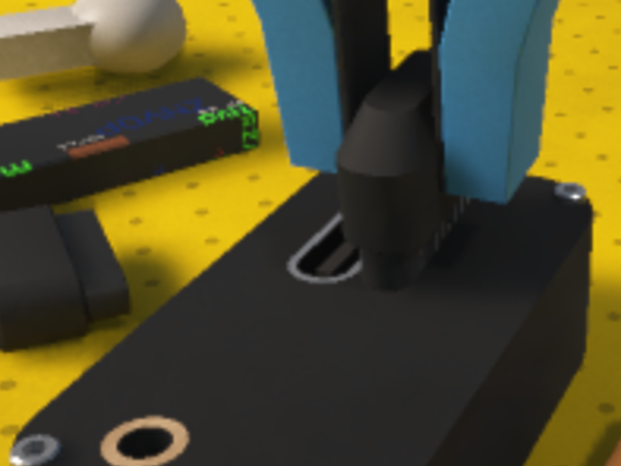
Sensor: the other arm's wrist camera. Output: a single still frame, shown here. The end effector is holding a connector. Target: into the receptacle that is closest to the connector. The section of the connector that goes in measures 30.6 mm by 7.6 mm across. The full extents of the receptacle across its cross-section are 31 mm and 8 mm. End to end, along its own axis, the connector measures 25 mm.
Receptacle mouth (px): (361, 228)
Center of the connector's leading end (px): (422, 233)
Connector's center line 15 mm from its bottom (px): (416, 144)
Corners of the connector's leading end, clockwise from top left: (437, 178), (482, 187), (404, 295), (353, 285)
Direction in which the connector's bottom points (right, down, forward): [-0.03, 0.84, 0.55]
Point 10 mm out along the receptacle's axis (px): (359, 168)
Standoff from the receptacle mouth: 1.5 mm
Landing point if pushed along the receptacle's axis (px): (422, 242)
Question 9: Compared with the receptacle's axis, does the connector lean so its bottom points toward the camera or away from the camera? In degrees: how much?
5° away
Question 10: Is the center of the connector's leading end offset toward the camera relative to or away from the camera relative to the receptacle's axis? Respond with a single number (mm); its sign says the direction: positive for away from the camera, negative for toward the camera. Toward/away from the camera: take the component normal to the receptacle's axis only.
-4.7
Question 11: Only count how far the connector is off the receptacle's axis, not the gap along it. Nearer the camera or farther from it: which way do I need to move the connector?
Farther from it.
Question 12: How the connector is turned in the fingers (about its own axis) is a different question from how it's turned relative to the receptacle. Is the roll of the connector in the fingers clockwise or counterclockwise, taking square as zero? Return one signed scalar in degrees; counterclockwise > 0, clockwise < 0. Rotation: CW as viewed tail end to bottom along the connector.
0
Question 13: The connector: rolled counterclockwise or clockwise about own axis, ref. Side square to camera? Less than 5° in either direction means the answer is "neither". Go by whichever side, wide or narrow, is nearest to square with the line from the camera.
Clockwise
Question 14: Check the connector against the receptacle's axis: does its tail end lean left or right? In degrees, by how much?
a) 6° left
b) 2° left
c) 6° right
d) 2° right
b
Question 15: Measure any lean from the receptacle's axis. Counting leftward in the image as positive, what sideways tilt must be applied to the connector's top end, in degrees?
-2°
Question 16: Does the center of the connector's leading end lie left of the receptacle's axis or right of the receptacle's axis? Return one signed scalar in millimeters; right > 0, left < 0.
+8.8
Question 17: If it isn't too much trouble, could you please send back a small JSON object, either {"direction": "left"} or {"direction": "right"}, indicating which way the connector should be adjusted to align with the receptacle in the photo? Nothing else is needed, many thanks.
{"direction": "left"}
